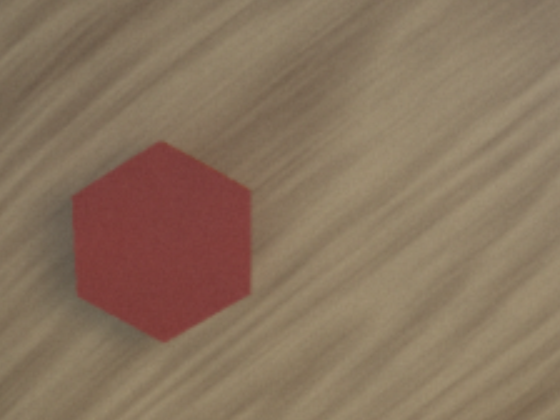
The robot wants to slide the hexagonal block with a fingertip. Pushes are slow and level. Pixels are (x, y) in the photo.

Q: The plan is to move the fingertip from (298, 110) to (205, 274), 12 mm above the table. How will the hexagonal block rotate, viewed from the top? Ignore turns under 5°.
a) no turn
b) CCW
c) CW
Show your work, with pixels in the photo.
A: In the photo, it goes mostly down.
The center of mass is at (163, 241).
The push's line passes right of the center of mass.
Pushing down, right of the center of mass, turns it clockwise.
Answer: c
